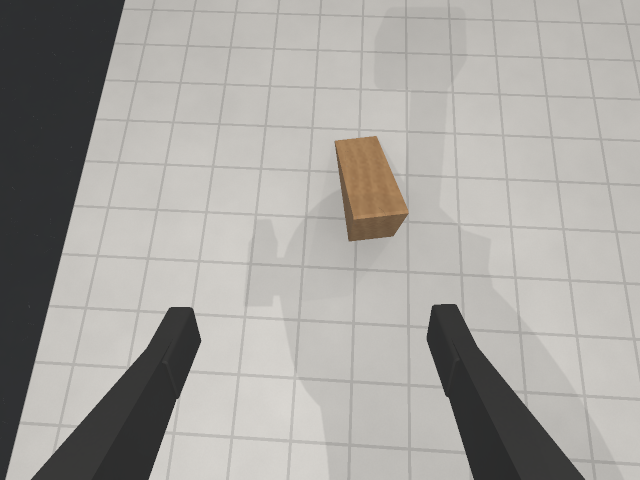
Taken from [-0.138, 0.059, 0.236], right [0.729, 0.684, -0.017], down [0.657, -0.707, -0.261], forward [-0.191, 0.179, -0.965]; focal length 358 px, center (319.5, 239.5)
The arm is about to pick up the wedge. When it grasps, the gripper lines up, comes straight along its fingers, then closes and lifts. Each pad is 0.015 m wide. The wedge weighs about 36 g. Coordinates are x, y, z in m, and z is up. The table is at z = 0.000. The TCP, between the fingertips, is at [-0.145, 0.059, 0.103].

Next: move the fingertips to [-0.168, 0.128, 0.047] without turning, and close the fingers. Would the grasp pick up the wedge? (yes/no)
yes

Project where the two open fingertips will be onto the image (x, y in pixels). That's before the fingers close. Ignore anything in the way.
[296, 206] and [446, 204]

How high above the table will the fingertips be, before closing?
0.047 m

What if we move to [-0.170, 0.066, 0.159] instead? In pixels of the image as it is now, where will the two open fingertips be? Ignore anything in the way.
[65, 215] and [430, 209]

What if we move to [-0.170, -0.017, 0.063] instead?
[65, 413] and [252, 412]
